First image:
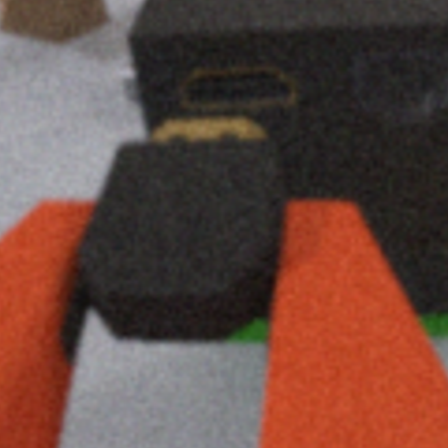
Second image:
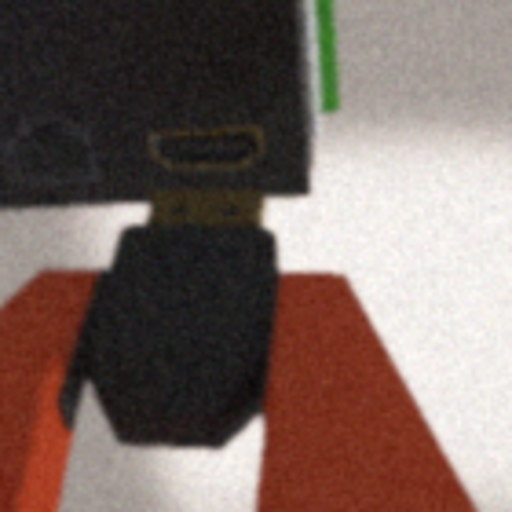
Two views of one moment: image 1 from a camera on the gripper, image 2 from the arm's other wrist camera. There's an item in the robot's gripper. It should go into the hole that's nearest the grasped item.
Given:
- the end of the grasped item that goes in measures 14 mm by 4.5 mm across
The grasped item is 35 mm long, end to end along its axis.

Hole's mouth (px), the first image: (236, 88)
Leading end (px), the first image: (209, 135)
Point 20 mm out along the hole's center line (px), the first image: (218, 179)
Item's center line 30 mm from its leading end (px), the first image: (173, 287)
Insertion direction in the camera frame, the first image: [-0.02, -0.58, 0.82]
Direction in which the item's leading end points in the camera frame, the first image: [-0.04, -0.49, 0.87]
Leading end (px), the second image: (211, 202)
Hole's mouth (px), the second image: (206, 149)
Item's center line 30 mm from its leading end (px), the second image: (174, 394)
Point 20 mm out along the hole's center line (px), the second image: (184, 237)
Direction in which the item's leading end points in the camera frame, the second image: [0.00, -0.66, 0.75]
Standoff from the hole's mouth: 11.9 mm
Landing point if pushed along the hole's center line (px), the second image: (222, 152)
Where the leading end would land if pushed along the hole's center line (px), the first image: (220, 84)
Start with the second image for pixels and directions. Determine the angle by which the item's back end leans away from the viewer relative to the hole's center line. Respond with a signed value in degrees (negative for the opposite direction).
+6
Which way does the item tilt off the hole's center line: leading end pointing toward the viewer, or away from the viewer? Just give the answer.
Toward
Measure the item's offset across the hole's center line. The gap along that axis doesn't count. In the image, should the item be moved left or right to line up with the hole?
Left
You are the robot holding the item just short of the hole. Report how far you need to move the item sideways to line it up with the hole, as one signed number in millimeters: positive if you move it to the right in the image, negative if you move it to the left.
-2.2 mm
